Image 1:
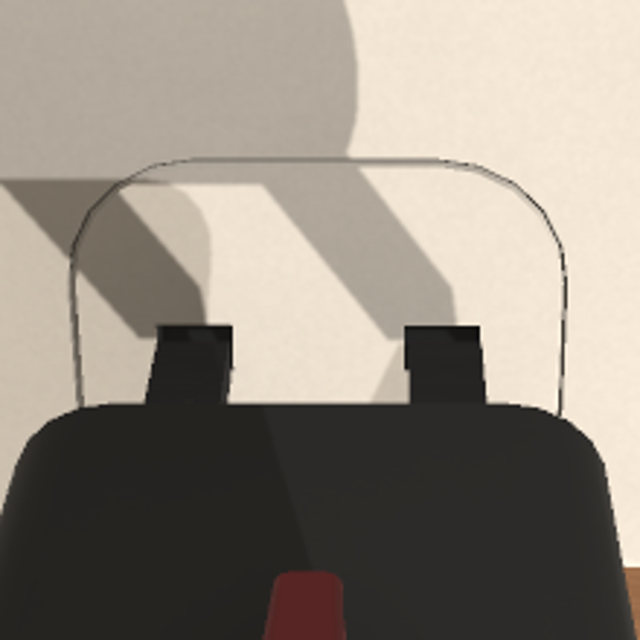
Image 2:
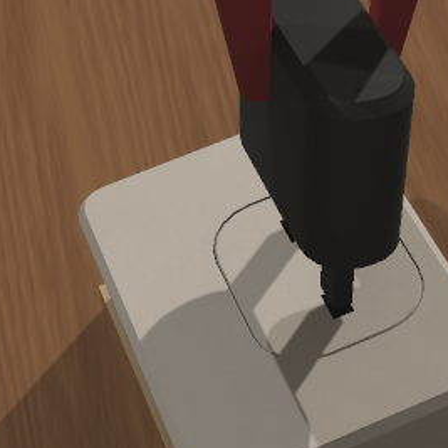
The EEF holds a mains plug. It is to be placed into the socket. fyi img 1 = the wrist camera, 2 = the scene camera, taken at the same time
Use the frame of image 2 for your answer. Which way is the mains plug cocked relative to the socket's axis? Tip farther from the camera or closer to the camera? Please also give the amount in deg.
2 degrees closer
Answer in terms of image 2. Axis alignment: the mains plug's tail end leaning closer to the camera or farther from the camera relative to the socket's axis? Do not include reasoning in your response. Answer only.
Farther
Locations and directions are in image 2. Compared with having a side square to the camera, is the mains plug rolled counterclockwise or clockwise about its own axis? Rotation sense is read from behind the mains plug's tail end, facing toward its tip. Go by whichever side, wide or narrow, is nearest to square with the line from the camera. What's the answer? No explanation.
Counterclockwise
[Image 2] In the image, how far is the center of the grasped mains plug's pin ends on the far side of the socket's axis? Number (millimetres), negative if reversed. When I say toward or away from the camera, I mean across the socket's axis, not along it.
0.2
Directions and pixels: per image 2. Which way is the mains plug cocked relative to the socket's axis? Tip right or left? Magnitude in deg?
10 degrees left
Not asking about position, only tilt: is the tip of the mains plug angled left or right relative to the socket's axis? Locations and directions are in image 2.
Left
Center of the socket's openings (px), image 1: (318, 347)
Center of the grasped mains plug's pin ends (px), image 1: (319, 356)
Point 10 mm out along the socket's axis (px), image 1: (313, 396)
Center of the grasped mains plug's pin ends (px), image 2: (314, 257)
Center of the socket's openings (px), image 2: (316, 264)
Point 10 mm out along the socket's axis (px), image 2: (308, 231)
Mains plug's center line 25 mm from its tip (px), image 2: (318, 160)
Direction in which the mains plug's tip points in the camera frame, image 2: [-0.06, 0.65, 0.76]
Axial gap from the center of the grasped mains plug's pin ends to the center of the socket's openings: 1.9 mm
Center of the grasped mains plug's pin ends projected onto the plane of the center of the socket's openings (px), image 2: (315, 264)
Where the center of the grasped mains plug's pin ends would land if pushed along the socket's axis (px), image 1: (320, 348)
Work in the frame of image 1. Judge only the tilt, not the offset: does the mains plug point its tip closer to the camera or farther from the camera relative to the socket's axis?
Closer
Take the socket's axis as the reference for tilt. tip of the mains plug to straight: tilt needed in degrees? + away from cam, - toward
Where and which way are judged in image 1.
+10°
